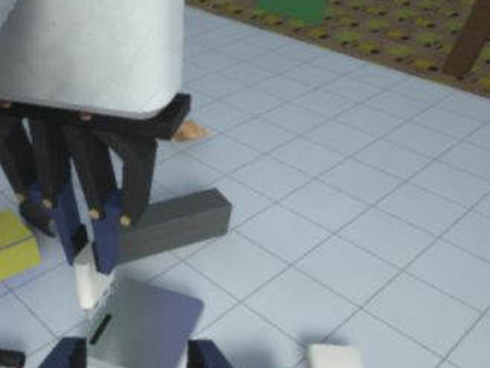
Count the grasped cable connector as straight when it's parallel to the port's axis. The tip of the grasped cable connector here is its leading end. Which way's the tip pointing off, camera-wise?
Toward the camera.
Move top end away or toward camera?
toward
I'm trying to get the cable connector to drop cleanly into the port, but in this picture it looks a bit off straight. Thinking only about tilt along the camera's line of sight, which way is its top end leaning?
Away from the camera
